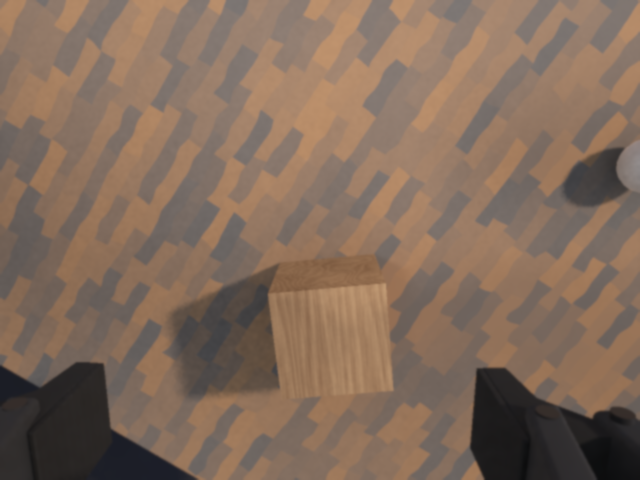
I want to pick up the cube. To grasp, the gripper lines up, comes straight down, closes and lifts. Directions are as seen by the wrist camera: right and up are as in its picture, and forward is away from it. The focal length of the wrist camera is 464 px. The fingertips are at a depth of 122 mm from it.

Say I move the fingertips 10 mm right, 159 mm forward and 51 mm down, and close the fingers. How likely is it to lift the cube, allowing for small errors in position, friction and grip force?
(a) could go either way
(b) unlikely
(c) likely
b

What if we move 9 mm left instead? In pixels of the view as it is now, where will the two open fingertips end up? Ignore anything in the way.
(75, 402) and (438, 408)

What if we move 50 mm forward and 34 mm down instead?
(169, 447) and (428, 451)
